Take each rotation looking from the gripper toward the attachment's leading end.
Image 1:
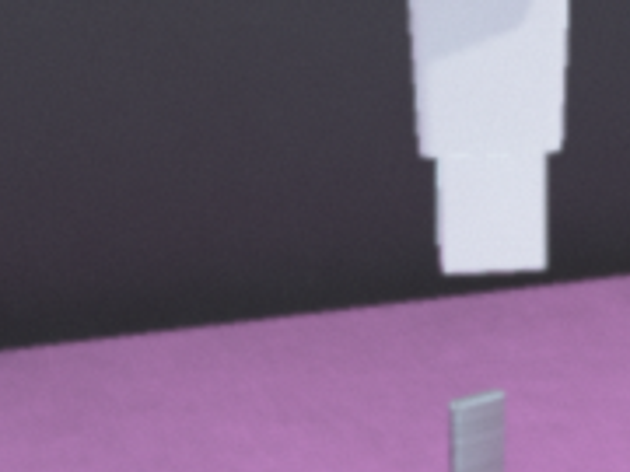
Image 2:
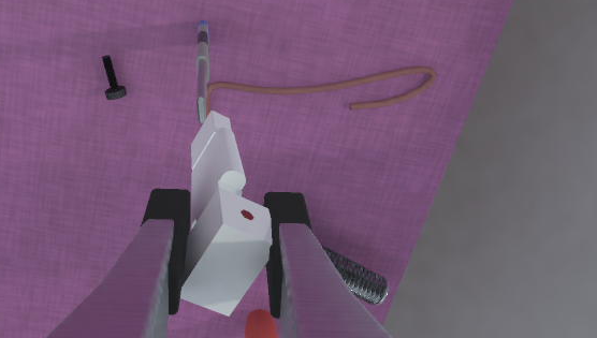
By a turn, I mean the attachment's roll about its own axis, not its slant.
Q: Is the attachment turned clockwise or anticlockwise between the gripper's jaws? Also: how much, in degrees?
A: 28.0 degrees clockwise

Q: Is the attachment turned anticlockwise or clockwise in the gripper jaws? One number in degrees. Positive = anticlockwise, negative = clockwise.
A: -28.0
